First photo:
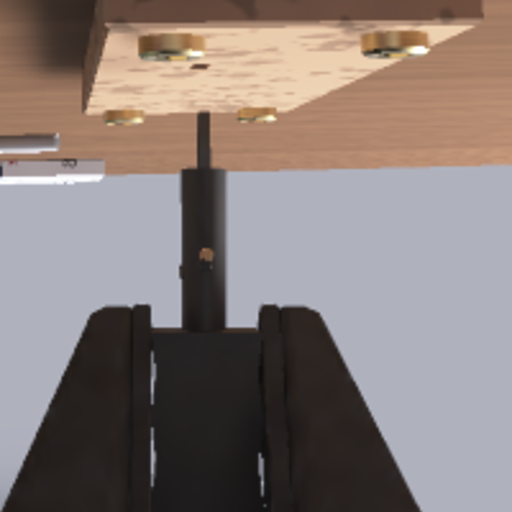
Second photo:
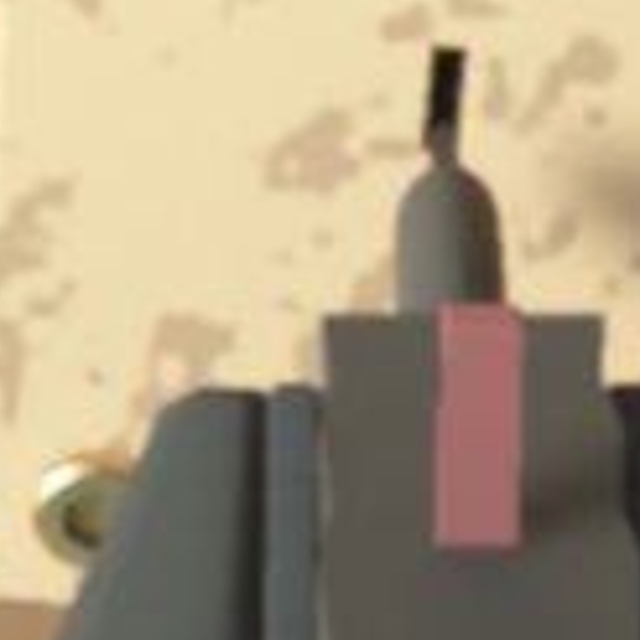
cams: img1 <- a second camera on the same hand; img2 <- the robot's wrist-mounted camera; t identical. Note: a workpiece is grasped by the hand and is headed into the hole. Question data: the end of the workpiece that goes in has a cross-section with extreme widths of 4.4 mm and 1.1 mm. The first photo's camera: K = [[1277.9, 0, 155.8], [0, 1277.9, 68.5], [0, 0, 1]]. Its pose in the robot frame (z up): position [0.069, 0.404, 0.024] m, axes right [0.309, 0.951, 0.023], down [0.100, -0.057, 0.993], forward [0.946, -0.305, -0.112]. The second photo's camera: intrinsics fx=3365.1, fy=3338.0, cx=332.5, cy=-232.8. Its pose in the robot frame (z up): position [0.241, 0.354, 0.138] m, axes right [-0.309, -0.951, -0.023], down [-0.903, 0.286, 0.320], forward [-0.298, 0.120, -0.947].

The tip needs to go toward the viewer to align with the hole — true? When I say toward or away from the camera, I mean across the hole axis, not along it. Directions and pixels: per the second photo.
Yes
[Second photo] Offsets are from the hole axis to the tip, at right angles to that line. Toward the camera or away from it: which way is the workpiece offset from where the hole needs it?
Away
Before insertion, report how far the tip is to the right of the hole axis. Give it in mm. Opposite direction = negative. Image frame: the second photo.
-0.2
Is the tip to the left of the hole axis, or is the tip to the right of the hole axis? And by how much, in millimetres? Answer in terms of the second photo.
Left, 0.2 mm
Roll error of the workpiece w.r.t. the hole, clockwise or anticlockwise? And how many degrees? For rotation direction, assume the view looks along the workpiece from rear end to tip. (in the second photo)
Anticlockwise, 4°
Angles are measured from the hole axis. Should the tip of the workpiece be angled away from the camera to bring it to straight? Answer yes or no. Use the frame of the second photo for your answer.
yes
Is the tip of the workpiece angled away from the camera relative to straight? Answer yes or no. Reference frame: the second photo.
no
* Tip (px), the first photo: (203, 113)
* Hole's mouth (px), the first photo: (199, 67)
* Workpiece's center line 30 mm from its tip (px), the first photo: (205, 443)
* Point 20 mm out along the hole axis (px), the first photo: (205, 279)
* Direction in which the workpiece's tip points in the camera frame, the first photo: [0.00, -0.99, 0.15]
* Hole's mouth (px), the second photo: (446, 100)
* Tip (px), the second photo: (443, 173)
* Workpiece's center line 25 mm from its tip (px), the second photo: (466, 523)
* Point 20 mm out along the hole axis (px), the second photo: (451, 331)
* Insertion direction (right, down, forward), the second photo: [0.02, -0.32, 0.95]
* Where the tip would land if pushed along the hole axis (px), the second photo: (442, 125)
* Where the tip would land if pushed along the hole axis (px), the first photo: (202, 65)
